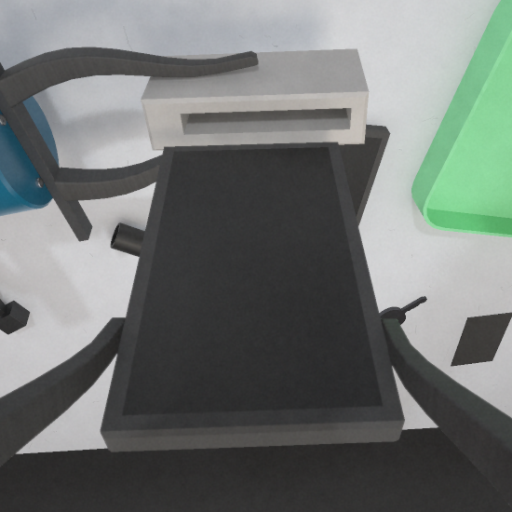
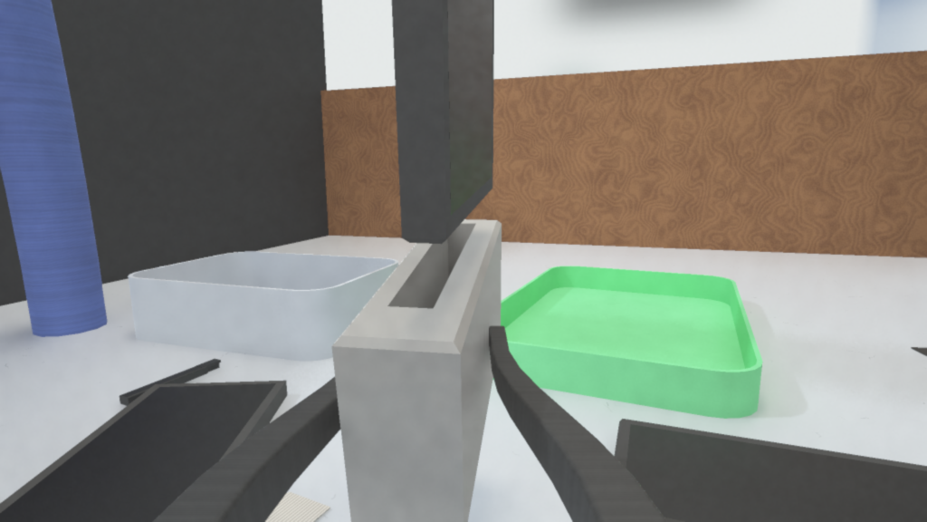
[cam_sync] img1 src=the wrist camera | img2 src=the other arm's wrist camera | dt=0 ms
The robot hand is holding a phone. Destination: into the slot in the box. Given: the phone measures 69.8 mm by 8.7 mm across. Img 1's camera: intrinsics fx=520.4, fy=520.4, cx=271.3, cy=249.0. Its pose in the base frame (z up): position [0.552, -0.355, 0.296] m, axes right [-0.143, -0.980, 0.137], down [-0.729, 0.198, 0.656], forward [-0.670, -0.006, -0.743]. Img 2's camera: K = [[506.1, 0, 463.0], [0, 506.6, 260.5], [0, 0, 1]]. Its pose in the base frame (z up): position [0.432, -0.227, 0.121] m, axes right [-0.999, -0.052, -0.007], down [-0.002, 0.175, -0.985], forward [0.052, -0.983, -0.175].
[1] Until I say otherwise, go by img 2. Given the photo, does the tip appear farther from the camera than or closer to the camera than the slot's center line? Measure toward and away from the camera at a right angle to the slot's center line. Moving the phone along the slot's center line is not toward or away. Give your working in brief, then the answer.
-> Img 2: tip at (458, 211), slot at (442, 255)
Img 1: tip at (251, 152), slot at (265, 121)
Let g be the gap along the axis, d the offset away from img 2's camera, and s the offset to the right in img 2
s ≈ 4.7 mm
In img 2 it looks 11.1 mm out along the axis: 0.95 g + 0.31 d - 0.01 s = 11.1
In img 1 it looks -5.3 mm across the axis (right is positive): 0.96 d + 0.27 s = -5.3
Solving: g = 14.0 mm, d = -6.8 mm
Answer: Closer
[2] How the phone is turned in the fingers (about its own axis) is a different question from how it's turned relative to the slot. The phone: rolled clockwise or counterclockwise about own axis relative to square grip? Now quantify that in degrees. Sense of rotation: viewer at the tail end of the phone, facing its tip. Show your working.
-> Across its tip, its midline runs from (446, 211) to (471, 211)
Square in the fingers, that would run from (446, 211) to (471, 211)
So it's rolled about 0°
Answer: 0°
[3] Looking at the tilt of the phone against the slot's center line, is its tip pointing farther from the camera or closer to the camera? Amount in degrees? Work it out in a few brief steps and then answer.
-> If it were straight, the phone would be seen about 77° from end-on
It's seen about 79° from end-on
Its tail end leans 79 - 77 = 2° farther from the camera, so its tip points closer to the camera
Answer: 2° closer
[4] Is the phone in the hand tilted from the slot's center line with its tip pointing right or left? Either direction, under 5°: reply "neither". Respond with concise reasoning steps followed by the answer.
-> Tip at (458, 211)
30 mm back along its center line: (457, 87)
If it were straight, that would be at (456, 86)
The difference has a component of 1.1 px right
At about 4.21 px/mm, that's 1.1 / 4.21 = 0.3 mm
Its tail end leans asin(0.3 / 30) = 1° that way, so its tip points left
Answer: neither
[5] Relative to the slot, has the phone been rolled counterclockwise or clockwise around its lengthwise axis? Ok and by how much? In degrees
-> 2° clockwise
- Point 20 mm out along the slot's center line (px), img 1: (264, 147)
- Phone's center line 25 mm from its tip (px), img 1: (251, 188)
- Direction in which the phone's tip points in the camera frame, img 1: [-0.03, -0.68, 0.74]
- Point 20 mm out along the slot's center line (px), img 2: (439, 183)
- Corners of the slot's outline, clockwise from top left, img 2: (447, 222), (476, 223), (433, 308), (387, 306)
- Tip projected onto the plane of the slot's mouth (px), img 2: (459, 262)
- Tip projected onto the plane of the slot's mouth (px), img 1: (253, 134)
